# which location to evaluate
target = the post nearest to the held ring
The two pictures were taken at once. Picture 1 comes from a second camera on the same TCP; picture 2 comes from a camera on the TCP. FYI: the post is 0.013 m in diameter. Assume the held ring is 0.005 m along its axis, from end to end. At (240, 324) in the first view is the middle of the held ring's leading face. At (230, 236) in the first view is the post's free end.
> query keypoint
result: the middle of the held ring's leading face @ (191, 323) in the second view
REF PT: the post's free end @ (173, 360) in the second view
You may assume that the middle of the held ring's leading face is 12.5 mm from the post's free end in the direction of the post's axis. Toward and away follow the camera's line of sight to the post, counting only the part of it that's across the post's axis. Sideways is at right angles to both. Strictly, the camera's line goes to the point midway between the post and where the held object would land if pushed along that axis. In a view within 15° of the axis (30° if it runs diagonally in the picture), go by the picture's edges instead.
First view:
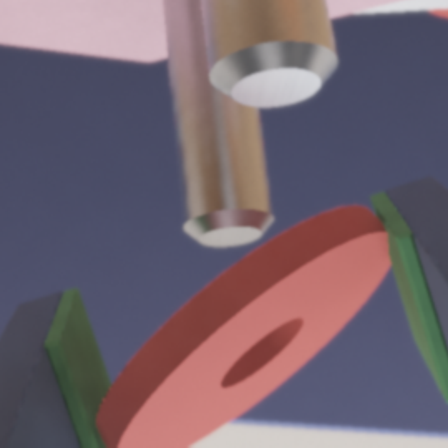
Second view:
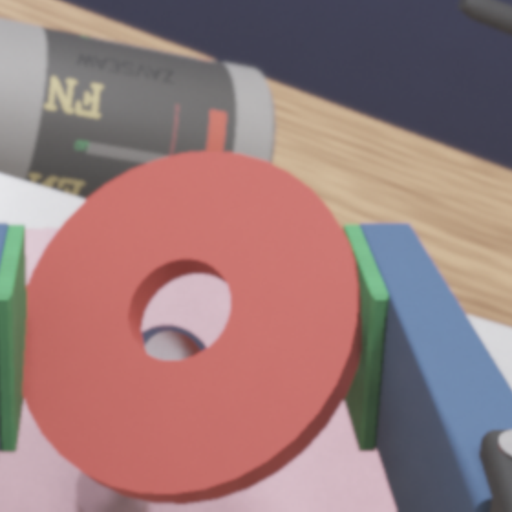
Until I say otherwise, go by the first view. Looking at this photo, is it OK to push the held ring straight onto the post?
No. Swing the held ring's back end 31.1° to the left and 5.2° away from the viewer, pivoting on its leading end. Then guide it straight on.

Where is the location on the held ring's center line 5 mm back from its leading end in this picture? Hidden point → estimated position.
(262, 353)

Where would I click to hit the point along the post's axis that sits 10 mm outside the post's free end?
(238, 306)

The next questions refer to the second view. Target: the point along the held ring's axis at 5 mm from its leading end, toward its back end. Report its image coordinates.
(178, 308)

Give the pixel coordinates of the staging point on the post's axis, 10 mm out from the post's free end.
(187, 330)

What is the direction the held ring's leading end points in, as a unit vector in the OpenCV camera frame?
[0.36, 0.55, 0.75]

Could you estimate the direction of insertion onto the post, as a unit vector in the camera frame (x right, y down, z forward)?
[-0.18, 0.60, 0.78]

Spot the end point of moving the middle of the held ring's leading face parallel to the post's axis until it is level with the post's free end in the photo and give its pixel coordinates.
(173, 360)

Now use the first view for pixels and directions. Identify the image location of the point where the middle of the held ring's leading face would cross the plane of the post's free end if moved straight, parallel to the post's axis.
(230, 236)
